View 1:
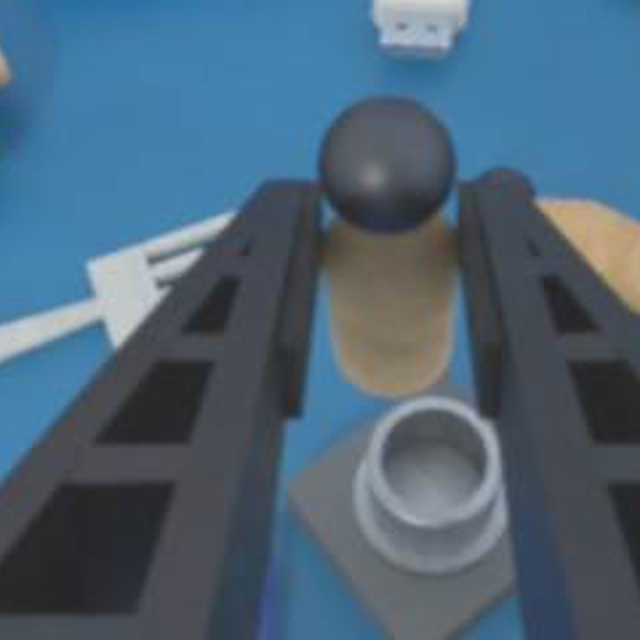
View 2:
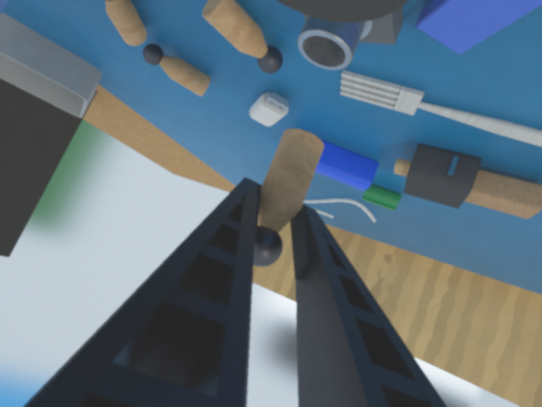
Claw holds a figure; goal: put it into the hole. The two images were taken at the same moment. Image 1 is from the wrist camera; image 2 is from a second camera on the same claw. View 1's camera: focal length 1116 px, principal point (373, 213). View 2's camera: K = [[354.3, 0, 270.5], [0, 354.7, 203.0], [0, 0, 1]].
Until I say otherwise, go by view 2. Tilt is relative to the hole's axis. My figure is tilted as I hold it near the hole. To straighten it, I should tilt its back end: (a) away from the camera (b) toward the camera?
a
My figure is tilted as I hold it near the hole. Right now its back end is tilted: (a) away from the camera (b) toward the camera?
b
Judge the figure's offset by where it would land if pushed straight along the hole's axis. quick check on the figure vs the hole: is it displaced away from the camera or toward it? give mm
away from the camera, 3.4 mm
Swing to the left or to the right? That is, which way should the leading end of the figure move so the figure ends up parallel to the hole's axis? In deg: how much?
1.0° right
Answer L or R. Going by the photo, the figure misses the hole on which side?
R
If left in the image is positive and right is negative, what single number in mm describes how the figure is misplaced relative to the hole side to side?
-5.1 mm
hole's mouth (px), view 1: (434, 457)
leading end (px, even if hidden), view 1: (392, 342)
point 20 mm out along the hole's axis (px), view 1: (438, 394)
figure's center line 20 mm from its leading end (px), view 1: (389, 258)
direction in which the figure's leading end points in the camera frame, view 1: [0.03, 0.53, 0.85]
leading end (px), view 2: (304, 139)
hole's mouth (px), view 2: (323, 52)
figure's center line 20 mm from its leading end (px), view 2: (282, 195)
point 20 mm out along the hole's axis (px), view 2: (300, 105)
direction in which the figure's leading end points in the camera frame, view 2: [0.36, -0.91, 0.20]
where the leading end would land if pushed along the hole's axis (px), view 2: (335, 63)
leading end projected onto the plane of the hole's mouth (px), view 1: (393, 440)
